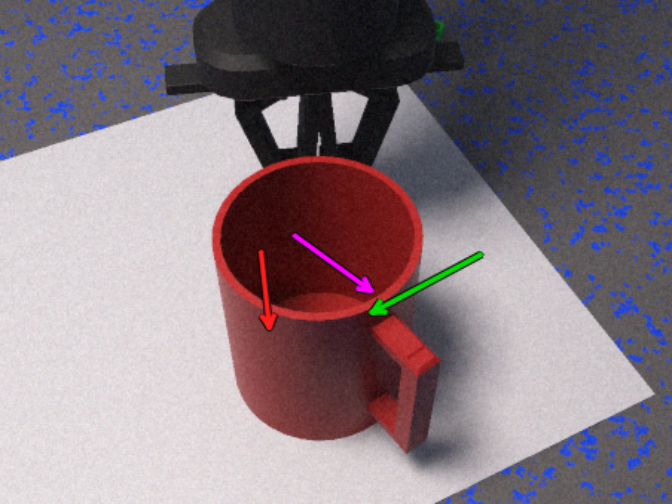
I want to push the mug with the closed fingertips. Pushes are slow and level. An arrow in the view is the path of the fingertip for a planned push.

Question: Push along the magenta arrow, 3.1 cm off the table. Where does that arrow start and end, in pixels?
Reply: From (294, 235) to (370, 290)

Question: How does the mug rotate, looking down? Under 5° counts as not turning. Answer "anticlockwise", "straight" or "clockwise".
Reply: clockwise
